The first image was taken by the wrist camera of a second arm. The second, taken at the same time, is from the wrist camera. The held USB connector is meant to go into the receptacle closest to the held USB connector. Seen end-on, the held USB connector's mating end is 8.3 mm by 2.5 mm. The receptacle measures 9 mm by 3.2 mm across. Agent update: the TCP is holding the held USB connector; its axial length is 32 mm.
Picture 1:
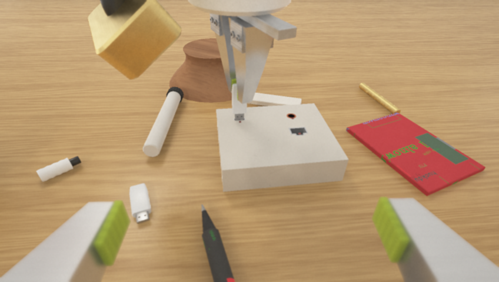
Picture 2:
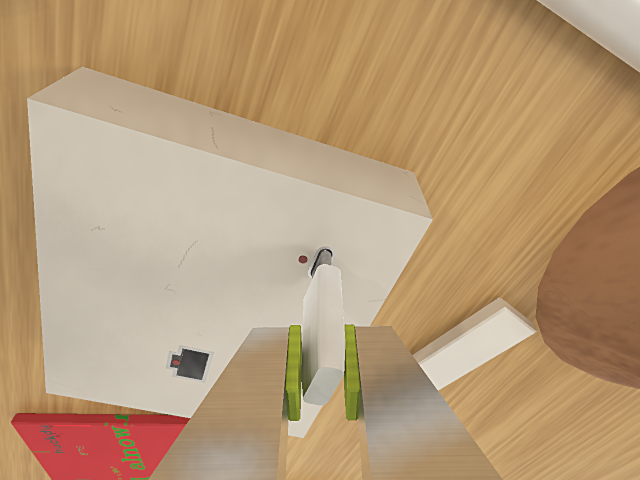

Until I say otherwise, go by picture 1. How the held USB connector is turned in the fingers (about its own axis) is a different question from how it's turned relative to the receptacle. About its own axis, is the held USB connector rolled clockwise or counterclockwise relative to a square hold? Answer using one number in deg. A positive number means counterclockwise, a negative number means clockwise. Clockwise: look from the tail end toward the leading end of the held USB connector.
-19.5
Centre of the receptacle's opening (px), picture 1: [239, 119]
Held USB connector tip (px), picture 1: [239, 119]
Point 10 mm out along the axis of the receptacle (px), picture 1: [239, 109]
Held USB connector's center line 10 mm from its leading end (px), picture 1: [239, 109]
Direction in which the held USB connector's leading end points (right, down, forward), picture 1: [-0.02, 0.79, 0.61]
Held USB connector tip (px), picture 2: [321, 264]
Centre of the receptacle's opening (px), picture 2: [321, 263]
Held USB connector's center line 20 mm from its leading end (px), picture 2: [322, 330]
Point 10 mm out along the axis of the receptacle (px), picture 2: [321, 293]
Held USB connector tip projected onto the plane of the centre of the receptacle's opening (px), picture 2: [321, 263]
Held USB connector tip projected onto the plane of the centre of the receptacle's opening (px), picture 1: [239, 119]
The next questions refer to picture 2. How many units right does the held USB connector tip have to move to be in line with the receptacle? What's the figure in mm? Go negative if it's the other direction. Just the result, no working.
0.0
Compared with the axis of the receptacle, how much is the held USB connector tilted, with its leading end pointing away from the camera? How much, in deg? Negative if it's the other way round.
0.0
